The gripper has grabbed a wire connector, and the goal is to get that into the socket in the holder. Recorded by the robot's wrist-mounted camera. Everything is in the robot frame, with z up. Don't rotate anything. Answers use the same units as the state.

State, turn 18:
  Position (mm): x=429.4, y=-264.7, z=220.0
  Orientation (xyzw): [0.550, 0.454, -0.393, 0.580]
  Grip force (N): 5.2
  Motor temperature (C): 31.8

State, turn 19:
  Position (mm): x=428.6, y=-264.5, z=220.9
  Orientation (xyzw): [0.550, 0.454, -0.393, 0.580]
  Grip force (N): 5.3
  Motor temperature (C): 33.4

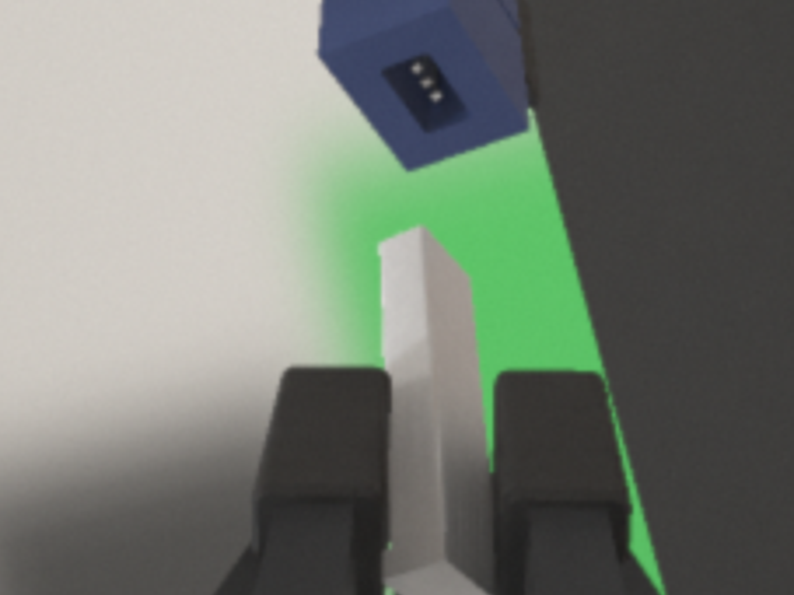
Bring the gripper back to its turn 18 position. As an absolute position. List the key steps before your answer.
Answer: Now at x=428.6, y=-264.5, z=220.9
Move by x=0.8, y=-0.2, z=-0.9
x: 428.6 + 0.8 = 429.4
y: -264.5 - 0.2 = -264.7
z: 220.9 - 0.9 = 220.0
=> x=429.4, y=-264.7, z=220.0
